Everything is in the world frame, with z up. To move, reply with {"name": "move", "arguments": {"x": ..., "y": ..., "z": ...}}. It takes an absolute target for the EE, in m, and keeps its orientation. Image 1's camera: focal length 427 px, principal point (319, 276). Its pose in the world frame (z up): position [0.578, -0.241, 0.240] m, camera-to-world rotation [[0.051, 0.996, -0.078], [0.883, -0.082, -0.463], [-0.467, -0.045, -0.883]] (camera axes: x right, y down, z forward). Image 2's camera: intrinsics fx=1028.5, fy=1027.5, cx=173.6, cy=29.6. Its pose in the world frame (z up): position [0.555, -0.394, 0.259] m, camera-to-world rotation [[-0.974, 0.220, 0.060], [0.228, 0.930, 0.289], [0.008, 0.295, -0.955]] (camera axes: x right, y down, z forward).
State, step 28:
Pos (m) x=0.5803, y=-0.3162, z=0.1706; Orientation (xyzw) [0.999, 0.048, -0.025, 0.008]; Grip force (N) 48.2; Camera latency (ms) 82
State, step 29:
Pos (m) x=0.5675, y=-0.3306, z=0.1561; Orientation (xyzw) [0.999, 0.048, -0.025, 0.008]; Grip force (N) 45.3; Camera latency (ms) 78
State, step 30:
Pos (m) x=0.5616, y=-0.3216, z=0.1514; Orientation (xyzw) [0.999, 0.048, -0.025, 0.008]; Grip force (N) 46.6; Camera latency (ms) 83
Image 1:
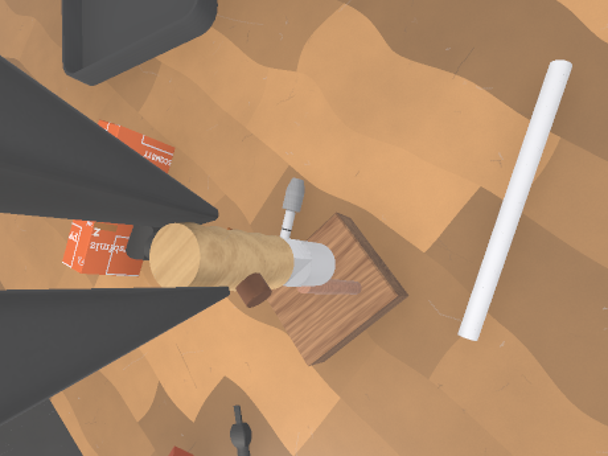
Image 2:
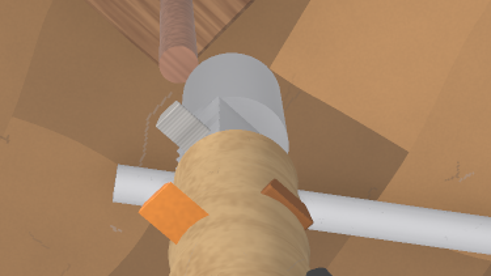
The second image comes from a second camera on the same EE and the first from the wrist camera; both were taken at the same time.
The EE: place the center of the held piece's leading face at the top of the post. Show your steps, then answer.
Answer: Now at x=0.5616, y=-0.3216, z=0.1514
Move by x=0.0081, y=-0.0079, z=-0.0021
x: 0.5616 + 0.0081 = 0.5697
y: -0.3216 - 0.0079 = -0.3295
z: 0.1514 - 0.0021 = 0.1493
=> {"name": "move", "arguments": {"x": 0.5697, "y": -0.3295, "z": 0.1493}}

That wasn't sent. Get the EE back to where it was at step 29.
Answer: {"name": "move", "arguments": {"x": 0.5675, "y": -0.3306, "z": 0.1561}}
